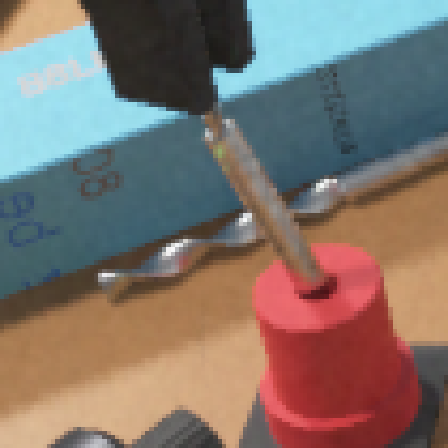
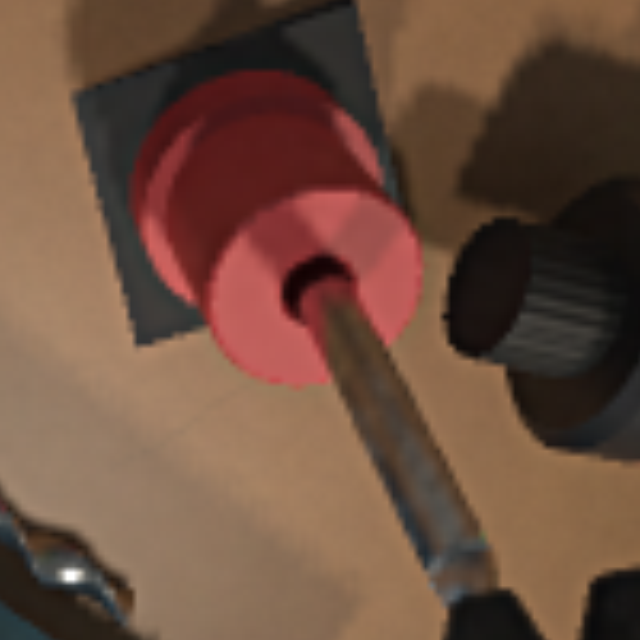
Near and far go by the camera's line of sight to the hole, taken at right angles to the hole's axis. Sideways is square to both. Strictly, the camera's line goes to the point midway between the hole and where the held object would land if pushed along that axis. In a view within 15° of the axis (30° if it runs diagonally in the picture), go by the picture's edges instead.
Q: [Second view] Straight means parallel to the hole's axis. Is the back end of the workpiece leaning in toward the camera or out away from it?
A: away
